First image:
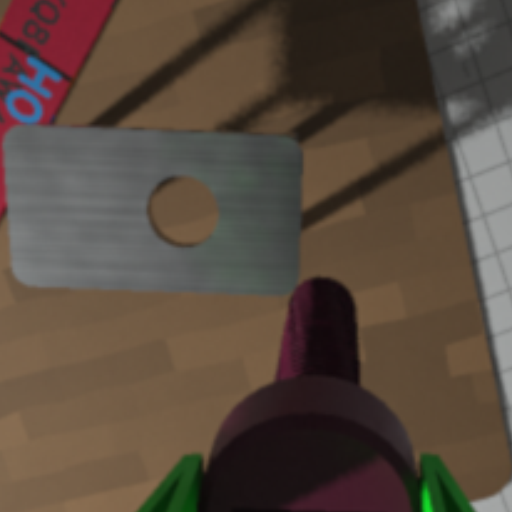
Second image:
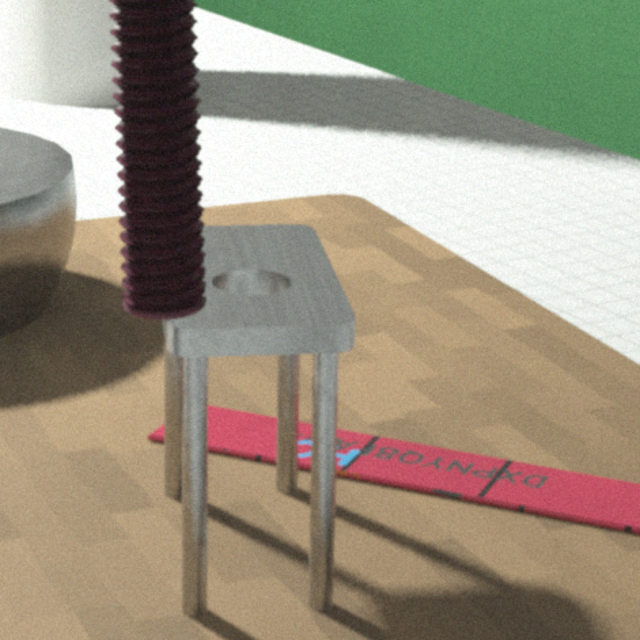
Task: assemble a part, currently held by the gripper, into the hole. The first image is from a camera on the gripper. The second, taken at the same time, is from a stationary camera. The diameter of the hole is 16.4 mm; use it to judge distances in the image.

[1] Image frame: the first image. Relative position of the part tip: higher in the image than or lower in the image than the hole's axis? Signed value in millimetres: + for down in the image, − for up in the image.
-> +21.1
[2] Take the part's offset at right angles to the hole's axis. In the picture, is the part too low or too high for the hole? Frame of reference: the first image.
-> It's too low in the picture.
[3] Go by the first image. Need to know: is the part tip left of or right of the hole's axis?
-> right
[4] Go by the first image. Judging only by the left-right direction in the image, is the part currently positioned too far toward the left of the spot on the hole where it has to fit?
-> No
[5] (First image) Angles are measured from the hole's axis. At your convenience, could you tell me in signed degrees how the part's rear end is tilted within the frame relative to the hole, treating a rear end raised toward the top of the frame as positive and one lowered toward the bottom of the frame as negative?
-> -2°
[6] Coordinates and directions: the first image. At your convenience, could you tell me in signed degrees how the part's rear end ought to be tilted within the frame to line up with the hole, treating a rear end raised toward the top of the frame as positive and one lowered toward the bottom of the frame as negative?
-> +2°
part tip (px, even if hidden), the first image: (322, 308)
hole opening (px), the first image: (182, 212)
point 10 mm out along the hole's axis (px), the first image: (175, 218)
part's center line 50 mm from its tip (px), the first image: (317, 383)
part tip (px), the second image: (164, 306)
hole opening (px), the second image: (252, 282)
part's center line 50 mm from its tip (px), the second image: (154, 42)
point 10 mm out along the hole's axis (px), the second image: (252, 235)
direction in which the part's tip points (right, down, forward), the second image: [0.02, 0.96, 0.27]
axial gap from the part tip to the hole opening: 6.6 mm
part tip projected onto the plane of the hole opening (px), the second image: (164, 340)
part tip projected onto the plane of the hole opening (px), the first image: (322, 302)
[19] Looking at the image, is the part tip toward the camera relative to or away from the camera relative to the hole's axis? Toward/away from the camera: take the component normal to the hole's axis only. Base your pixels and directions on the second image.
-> toward
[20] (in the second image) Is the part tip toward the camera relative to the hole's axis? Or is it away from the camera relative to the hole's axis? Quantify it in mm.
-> toward, 34.4 mm
